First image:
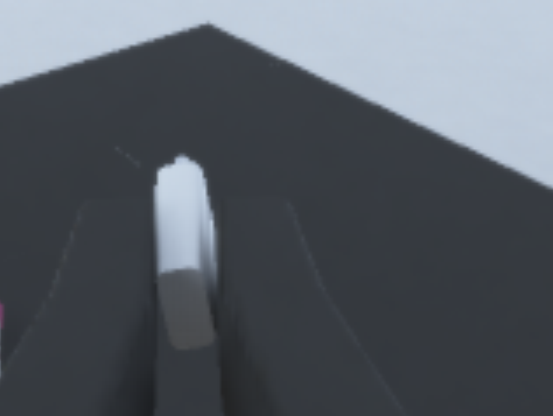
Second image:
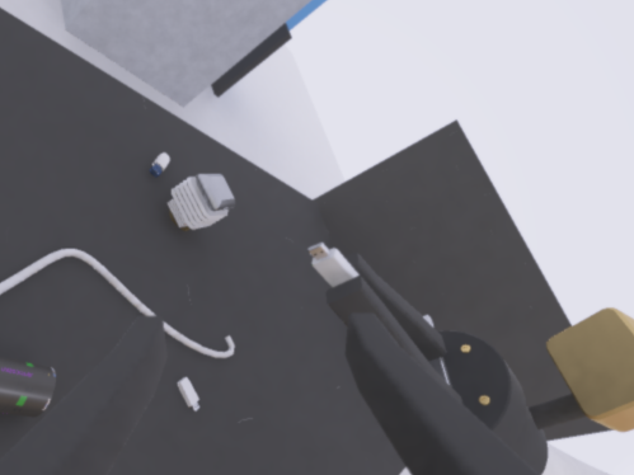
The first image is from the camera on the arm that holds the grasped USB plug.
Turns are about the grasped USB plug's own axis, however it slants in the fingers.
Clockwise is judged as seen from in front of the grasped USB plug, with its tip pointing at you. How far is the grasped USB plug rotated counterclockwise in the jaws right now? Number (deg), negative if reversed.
-10
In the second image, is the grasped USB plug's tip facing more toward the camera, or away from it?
Toward
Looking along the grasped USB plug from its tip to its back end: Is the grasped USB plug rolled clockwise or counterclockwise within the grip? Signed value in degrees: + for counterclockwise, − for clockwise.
-10
